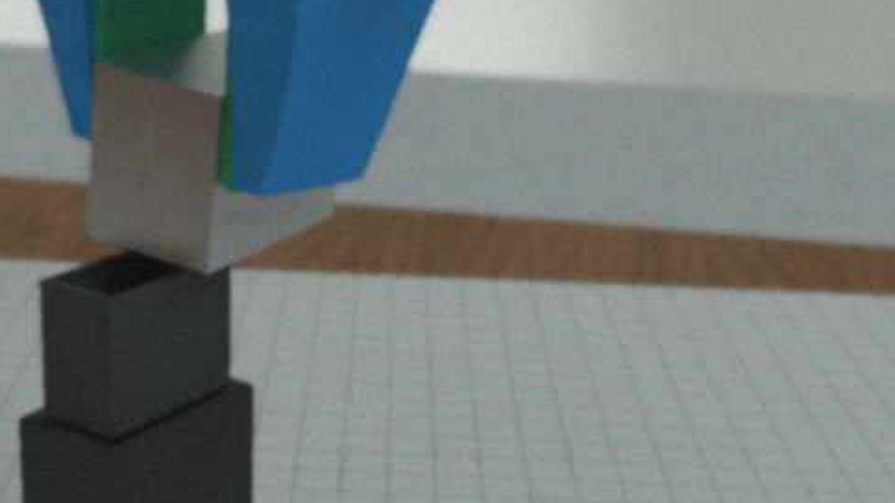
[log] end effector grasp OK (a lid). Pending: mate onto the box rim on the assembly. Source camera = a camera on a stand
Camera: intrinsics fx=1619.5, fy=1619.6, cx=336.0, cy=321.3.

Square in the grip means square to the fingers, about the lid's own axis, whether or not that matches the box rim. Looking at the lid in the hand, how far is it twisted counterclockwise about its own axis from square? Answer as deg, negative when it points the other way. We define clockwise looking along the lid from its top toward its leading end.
16
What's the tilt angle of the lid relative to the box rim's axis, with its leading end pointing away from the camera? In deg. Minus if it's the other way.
3
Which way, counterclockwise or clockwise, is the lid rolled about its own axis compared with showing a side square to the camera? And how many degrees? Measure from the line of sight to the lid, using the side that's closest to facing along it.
Clockwise, 33°
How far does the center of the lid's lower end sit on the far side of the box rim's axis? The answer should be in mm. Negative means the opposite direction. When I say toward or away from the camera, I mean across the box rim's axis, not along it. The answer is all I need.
7.3
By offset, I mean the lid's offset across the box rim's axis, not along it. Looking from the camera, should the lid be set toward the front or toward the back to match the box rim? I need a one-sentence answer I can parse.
It should be set toward the front.
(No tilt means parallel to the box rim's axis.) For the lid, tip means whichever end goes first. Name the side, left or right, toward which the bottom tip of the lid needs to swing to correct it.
right
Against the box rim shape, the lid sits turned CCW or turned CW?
CCW
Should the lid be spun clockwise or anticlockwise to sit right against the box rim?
clockwise
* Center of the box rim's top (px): (137, 267)
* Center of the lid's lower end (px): (214, 226)
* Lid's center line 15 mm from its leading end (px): (222, 115)
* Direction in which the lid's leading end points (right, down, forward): [-0.10, 0.91, 0.40]
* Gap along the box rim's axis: 3.1 mm
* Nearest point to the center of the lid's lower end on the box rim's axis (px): (137, 243)
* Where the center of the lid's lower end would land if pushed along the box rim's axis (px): (214, 249)
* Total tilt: 5°
